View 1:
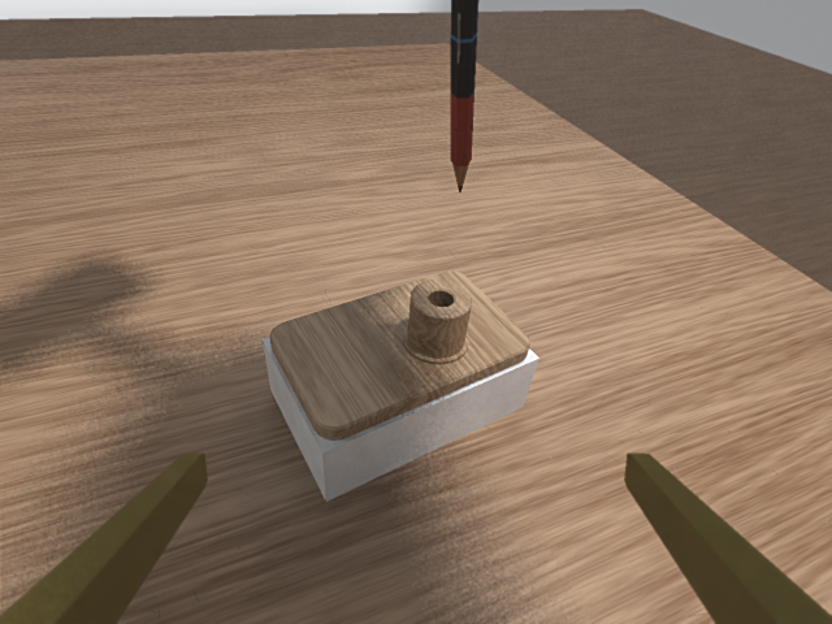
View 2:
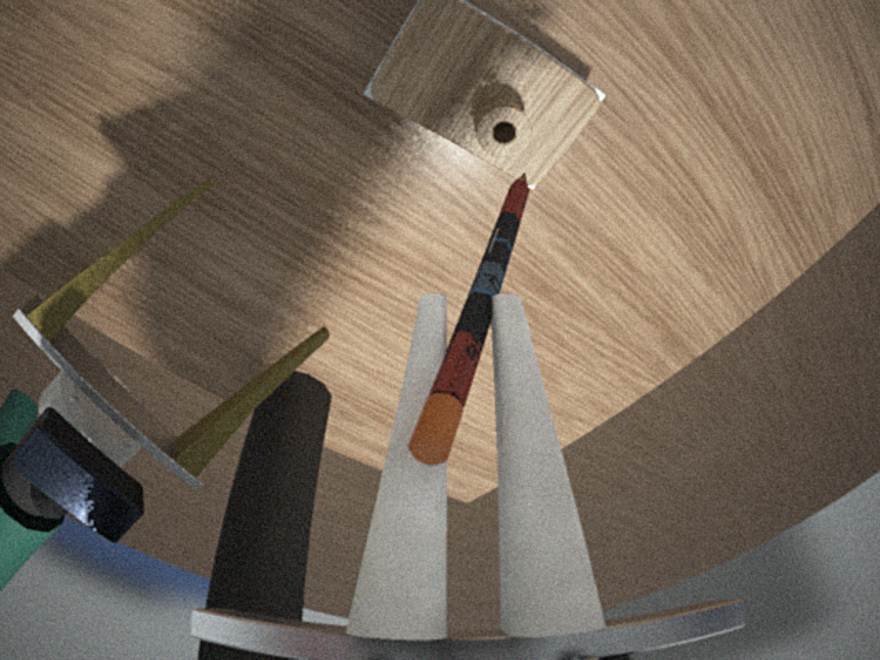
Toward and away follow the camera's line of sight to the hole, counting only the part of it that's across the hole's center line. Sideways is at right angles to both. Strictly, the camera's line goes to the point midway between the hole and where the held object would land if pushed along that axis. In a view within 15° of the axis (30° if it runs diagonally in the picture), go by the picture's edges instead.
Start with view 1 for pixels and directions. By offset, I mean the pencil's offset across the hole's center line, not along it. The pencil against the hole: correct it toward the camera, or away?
toward the camera
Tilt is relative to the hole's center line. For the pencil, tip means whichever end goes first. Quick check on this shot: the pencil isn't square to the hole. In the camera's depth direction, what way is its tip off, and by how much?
Away from the camera, 15°
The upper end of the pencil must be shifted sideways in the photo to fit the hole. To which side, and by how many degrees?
Right, 5°
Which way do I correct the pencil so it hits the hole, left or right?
left
